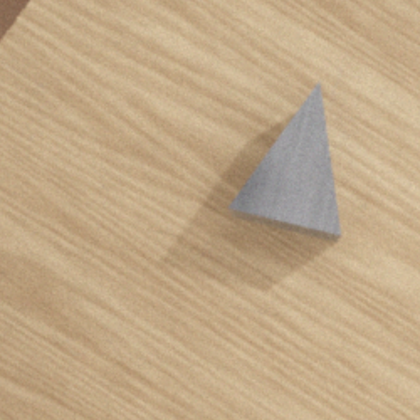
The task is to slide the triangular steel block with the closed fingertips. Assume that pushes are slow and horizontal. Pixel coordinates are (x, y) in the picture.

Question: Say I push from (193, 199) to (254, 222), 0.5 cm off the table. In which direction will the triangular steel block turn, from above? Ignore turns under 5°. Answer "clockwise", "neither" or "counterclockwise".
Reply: counterclockwise
